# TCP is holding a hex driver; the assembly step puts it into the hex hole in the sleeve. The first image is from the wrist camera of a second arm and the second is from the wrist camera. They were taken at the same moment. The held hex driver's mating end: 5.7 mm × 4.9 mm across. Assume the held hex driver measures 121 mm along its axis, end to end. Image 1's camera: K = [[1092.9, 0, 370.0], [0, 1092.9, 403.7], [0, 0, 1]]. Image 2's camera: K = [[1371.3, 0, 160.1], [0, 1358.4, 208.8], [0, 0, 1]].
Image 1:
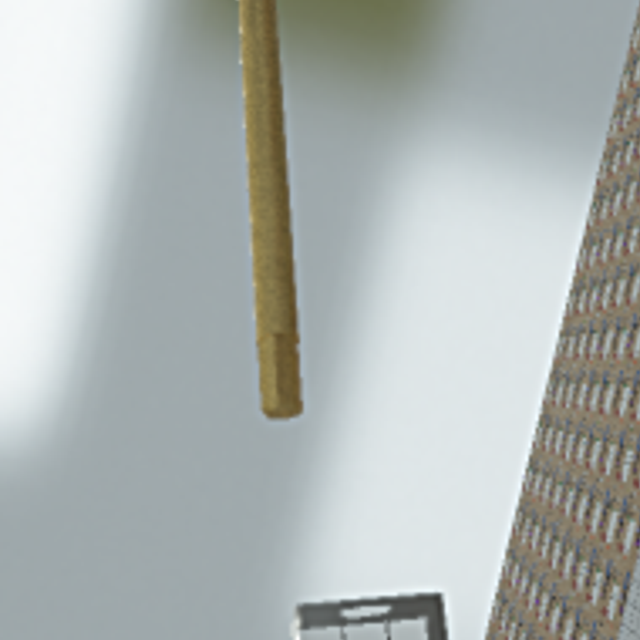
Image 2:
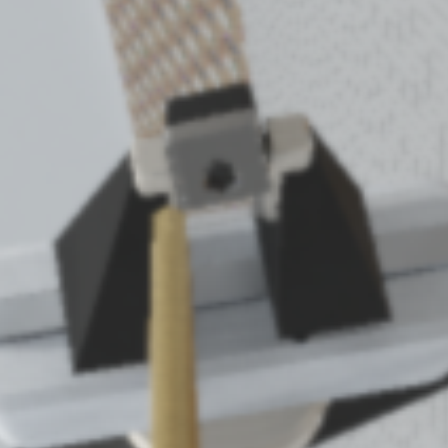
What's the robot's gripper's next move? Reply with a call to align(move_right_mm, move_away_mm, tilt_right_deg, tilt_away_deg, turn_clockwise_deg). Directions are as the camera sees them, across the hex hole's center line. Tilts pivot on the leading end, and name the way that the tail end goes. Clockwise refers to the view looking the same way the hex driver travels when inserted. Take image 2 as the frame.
align(8.4, 4.4, -1, 0, -12)
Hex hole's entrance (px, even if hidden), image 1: (363,612)
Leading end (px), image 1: (282,413)
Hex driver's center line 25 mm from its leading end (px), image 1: (272,242)
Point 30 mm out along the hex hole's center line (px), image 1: (339,372)
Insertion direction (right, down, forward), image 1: [0.10, 0.93, -0.35]
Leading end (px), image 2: (170,221)
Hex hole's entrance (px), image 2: (220,178)
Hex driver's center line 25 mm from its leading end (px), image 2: (171,296)
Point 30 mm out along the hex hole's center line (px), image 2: (225,253)
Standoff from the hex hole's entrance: 27.3 mm
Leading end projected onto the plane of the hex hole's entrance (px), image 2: (171,156)
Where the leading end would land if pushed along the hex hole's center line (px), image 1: (299,626)
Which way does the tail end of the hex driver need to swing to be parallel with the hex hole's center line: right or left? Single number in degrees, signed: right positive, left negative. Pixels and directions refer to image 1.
-1
